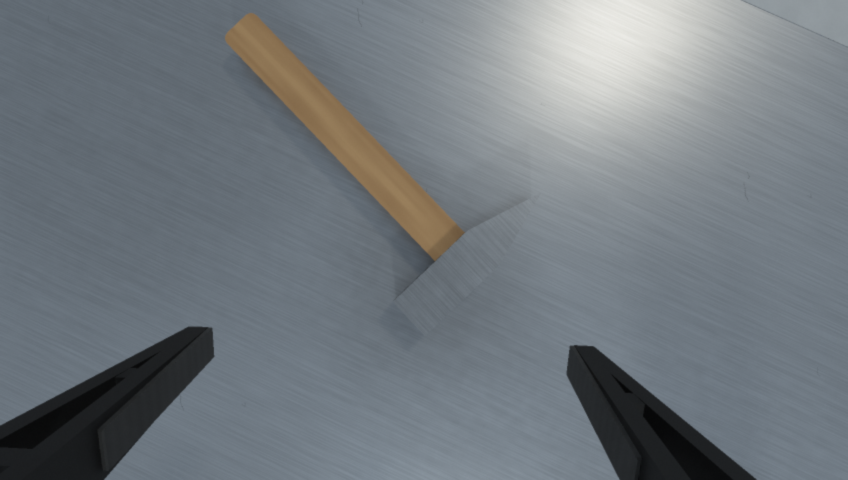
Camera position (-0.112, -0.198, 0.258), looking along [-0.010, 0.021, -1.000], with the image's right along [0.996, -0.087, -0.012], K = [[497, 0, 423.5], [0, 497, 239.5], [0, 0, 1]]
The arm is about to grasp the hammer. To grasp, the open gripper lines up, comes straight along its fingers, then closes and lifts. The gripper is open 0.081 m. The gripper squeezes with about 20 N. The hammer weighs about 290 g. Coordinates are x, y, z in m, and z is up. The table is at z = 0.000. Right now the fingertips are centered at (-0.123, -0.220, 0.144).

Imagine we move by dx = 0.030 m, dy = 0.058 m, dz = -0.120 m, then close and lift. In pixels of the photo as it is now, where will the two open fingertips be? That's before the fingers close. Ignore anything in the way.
(376, 167) and (548, 175)

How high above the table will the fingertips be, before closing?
0.024 m

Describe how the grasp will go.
The fingers miss it, and close on air.

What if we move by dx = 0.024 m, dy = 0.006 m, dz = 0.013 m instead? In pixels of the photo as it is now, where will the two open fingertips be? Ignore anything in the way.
(298, 313) and (699, 333)

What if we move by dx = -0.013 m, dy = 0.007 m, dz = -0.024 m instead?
(202, 305) and (492, 319)

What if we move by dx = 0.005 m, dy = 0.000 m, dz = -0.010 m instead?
(250, 333) and (576, 349)

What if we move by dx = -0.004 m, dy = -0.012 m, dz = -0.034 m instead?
(254, 362) and (526, 375)
